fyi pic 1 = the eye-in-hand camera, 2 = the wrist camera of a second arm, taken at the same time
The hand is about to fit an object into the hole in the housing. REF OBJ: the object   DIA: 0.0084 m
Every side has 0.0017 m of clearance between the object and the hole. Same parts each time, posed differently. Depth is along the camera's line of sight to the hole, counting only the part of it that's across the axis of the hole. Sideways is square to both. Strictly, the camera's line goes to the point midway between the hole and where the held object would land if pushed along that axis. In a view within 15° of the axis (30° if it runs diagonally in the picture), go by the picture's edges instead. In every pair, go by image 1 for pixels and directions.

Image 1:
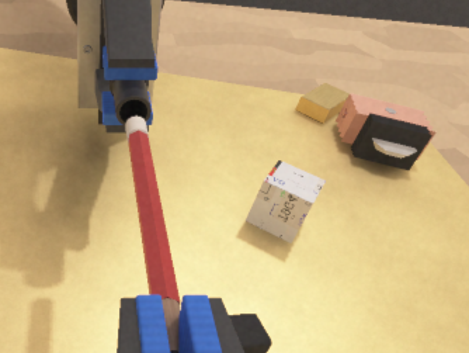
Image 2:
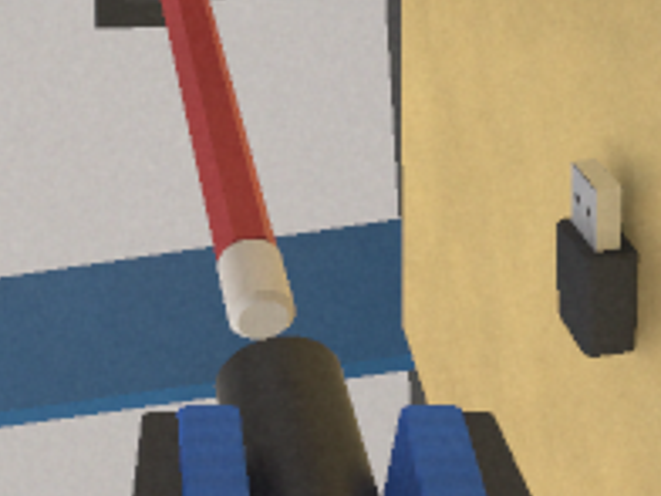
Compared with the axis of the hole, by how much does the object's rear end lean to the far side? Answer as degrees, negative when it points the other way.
0
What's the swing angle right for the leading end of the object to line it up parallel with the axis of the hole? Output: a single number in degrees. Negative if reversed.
0
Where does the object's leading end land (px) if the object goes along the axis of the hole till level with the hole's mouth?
(133, 112)

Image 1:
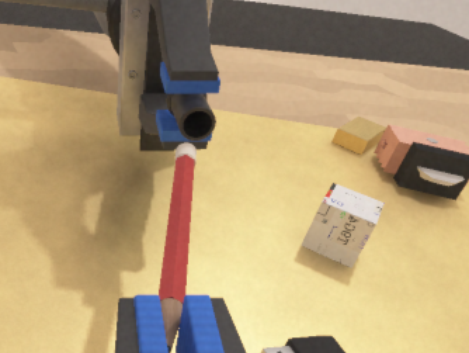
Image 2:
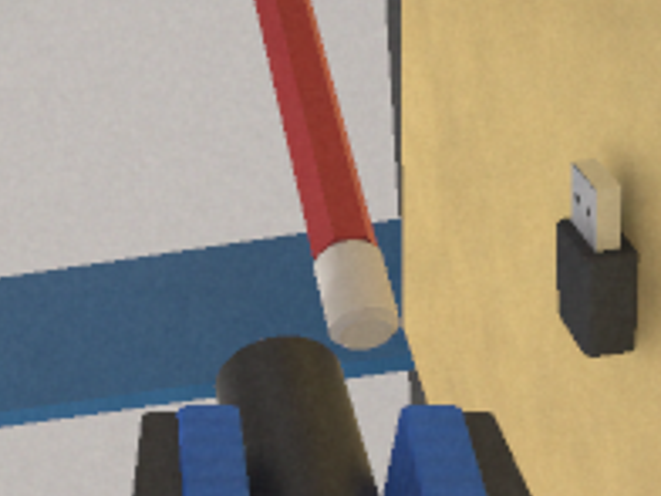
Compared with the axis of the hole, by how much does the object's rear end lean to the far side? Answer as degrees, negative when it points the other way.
-6
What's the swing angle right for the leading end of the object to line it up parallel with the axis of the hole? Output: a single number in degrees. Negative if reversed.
-10
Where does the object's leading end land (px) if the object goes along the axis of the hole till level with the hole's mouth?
(185, 148)

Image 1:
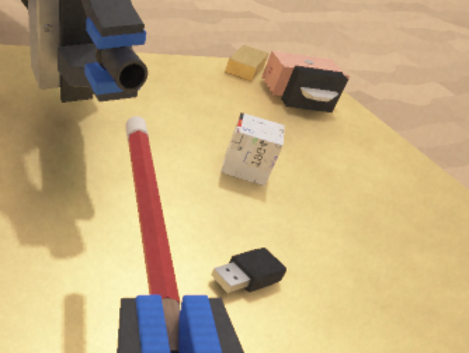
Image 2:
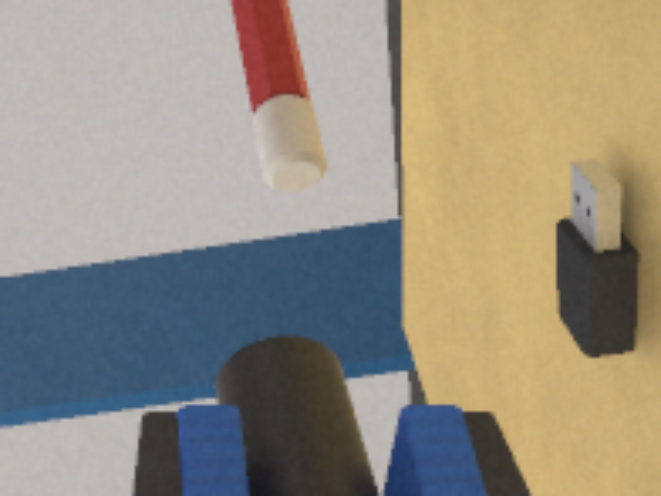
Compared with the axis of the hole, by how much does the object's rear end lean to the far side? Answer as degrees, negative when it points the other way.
-9
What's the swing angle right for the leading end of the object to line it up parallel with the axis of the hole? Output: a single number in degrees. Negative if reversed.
-12
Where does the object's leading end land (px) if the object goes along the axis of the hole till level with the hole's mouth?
(114, 92)
